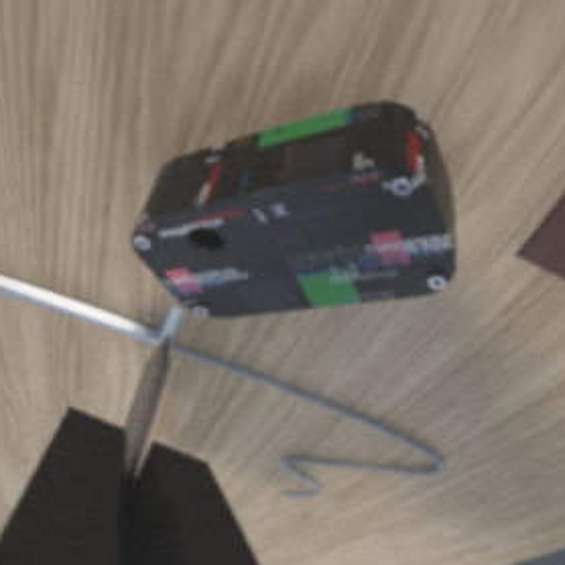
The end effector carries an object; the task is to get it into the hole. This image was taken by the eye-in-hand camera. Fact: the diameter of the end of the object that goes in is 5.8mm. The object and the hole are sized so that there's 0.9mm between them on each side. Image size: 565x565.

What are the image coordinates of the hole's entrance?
(205, 241)
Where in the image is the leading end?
(168, 335)
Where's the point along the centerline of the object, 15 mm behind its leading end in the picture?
(149, 391)
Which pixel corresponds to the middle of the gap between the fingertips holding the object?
(119, 479)
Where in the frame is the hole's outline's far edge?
(202, 251)
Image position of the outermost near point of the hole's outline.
(209, 231)
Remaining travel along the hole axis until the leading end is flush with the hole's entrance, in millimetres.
20.9 mm
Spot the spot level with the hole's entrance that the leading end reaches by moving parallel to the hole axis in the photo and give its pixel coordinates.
(191, 266)
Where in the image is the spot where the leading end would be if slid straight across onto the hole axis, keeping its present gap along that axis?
(181, 312)
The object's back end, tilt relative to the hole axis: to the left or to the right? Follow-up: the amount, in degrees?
Right, 1.1°
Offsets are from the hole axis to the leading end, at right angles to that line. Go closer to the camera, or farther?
Closer.
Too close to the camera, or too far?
Too far.
